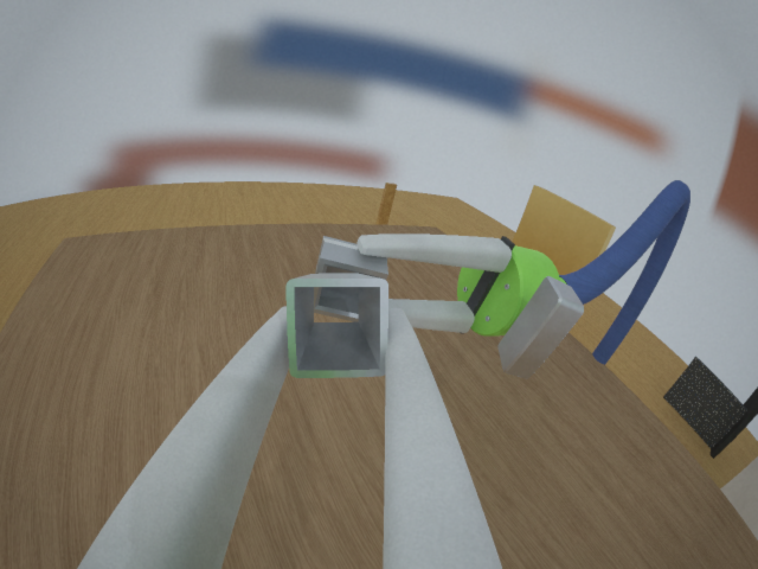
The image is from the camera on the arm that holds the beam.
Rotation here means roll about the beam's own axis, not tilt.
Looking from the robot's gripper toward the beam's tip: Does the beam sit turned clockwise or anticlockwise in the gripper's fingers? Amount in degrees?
0°
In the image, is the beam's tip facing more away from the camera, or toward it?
Away
